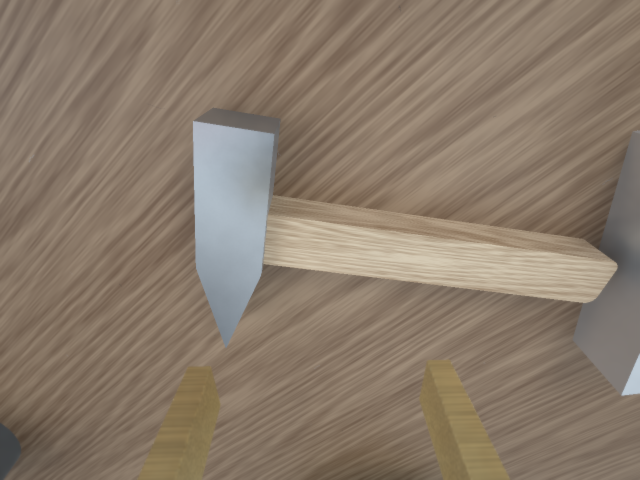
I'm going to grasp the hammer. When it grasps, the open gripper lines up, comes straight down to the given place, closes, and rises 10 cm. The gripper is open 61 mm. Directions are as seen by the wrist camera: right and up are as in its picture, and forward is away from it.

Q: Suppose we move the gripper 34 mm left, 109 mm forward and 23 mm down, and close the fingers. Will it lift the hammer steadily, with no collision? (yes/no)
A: no

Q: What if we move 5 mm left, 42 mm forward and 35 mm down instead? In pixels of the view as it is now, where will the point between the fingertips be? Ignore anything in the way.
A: (307, 425)

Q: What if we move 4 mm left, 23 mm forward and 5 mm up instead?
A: (309, 343)

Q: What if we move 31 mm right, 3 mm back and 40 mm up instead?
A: (428, 248)

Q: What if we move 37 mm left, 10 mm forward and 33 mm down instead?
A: (205, 471)
